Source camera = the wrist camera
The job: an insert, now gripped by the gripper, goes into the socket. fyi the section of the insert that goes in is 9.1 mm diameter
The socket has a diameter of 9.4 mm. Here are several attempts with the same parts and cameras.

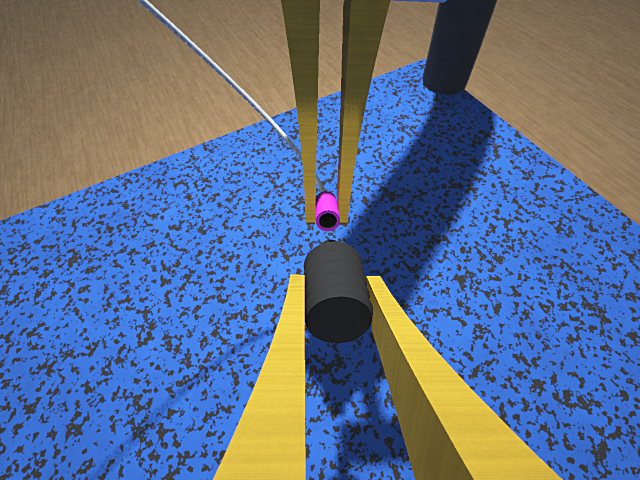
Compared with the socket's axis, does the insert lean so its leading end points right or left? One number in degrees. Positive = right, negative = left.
0
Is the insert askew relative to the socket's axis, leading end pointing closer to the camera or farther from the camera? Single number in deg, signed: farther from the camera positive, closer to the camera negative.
0
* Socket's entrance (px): (327, 221)
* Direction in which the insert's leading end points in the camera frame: [-0.03, -0.55, 0.84]

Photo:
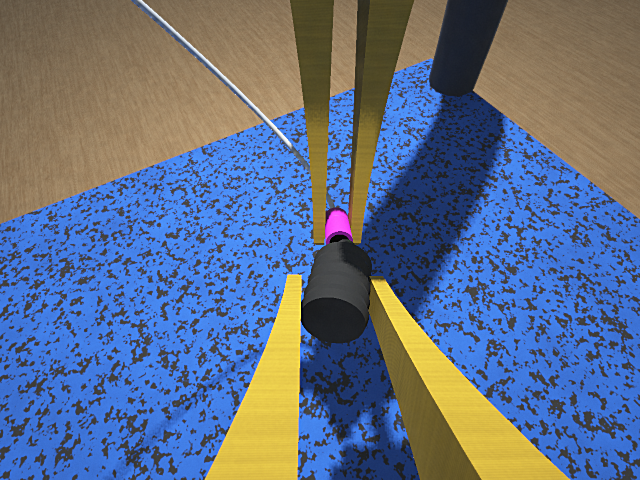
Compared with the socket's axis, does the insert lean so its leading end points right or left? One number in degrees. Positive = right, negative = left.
12
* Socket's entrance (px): (339, 242)
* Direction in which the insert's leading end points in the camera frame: [0.17, -0.56, 0.81]
